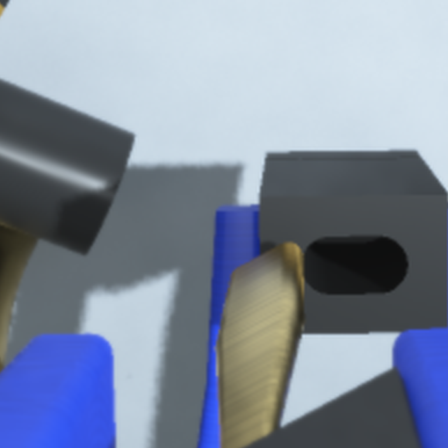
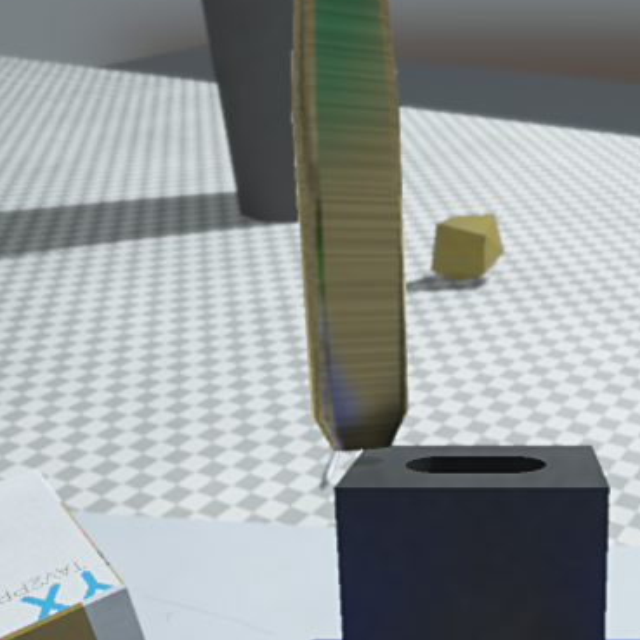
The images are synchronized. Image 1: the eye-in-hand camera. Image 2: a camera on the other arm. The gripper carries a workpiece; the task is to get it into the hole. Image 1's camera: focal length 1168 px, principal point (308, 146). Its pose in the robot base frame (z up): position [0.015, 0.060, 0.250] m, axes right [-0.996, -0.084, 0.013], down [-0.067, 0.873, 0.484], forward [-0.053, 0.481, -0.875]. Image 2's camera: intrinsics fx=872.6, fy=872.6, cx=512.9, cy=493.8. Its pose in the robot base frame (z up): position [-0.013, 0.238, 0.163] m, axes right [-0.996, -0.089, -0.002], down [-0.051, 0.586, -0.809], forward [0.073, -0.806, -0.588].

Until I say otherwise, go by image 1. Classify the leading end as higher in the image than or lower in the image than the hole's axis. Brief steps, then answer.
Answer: Leading end at (267, 261), hole at (354, 265)
Gap along the axis ≈ 1.7 mm
Pushed straight in, it lands at (267, 259)
Its miss has a component of 6.4 px up in the image
Scale that way ≈ 6.63 px/mm
Offset = 6.4 / 6.63 = 1.0 mm
So: Higher

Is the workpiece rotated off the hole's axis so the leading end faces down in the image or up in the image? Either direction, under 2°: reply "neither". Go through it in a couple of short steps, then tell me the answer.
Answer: Leading end at (267, 261)
50 mm back along its center line: (255, 375)
If it were straight, that would be at (255, 375)
The difference has a component of 0.0 px down in the image
At about 9.31 px/mm, that's 0.0 / 9.31 = 0.0 mm
Its back end leans asin(0.0 / 50) = 0° that way
So: neither

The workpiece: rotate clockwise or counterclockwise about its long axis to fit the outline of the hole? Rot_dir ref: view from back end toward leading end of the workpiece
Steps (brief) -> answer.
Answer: Across its leading end, its midline runs from (246, 272) to (287, 250)
Matched to the hole, that would run from (244, 262) to (289, 261)
So it's rolled about 28° counterclockwise
So: Clockwise
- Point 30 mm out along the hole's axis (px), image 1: (367, 324)
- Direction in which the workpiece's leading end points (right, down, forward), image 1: [-0.01, -0.14, 0.99]
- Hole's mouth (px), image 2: (476, 464)
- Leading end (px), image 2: (362, 447)
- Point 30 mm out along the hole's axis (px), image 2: (472, 181)
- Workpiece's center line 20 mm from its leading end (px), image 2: (354, 265)
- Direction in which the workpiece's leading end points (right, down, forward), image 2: [0.00, 0.97, 0.26]
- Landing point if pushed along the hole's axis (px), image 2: (363, 462)

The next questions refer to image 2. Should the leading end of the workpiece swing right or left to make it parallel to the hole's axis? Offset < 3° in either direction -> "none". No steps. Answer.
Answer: none

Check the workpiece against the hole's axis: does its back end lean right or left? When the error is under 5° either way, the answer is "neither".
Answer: neither

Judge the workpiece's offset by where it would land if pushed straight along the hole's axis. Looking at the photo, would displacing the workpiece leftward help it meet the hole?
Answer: No
